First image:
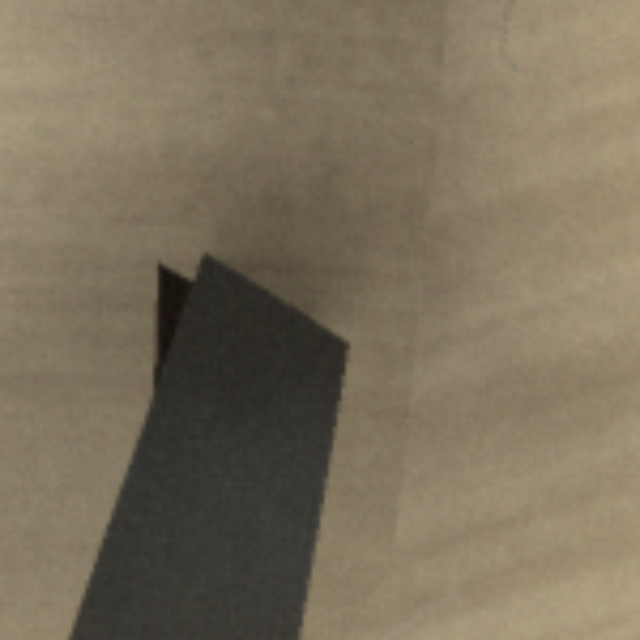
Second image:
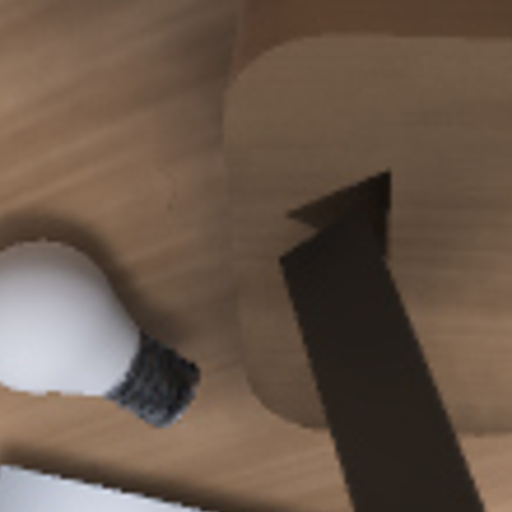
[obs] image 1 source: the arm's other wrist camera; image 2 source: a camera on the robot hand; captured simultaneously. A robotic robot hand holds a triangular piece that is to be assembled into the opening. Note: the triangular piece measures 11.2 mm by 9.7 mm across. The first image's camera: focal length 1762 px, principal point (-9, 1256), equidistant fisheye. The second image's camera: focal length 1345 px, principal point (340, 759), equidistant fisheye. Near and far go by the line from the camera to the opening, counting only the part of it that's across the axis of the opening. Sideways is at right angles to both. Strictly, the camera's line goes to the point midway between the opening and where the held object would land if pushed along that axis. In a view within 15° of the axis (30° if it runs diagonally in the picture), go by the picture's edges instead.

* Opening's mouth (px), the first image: (214, 358)
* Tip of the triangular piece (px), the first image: (251, 331)
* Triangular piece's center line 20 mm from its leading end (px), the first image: (211, 477)
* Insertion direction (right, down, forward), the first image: [0.00, -0.73, 0.69]
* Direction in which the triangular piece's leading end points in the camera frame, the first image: [0.22, -0.81, 0.54]
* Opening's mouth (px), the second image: (353, 215)
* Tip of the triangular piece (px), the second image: (335, 250)
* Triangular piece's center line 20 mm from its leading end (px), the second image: (372, 353)
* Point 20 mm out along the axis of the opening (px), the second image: (348, 340)
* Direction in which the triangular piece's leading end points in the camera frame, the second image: [-0.19, -0.79, 0.58]
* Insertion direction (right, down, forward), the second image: [0.03, -0.90, 0.44]
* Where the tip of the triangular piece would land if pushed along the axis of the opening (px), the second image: (336, 234)
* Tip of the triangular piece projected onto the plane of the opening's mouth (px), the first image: (246, 320)
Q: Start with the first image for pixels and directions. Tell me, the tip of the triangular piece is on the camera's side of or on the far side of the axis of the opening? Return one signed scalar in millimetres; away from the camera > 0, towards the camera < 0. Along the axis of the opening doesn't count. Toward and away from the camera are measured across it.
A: -2
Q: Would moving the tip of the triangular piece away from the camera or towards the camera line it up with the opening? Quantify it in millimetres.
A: 2 mm away
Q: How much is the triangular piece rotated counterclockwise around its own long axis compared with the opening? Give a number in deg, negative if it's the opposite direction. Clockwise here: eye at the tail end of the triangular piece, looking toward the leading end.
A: 1
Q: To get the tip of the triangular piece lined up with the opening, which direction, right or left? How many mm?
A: 3 mm left
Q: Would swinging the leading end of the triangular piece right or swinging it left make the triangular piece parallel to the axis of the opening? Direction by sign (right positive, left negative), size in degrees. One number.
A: -16
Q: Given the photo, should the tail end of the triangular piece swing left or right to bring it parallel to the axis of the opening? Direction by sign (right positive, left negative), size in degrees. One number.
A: 16
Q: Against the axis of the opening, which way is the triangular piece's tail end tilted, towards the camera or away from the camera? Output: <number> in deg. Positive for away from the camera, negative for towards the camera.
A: 4
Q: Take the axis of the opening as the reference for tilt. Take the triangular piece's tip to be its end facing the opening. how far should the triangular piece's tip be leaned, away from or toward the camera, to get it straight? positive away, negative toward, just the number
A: +4°
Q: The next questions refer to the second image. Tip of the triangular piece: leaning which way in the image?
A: Left
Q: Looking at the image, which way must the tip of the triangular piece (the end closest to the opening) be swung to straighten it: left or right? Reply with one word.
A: right
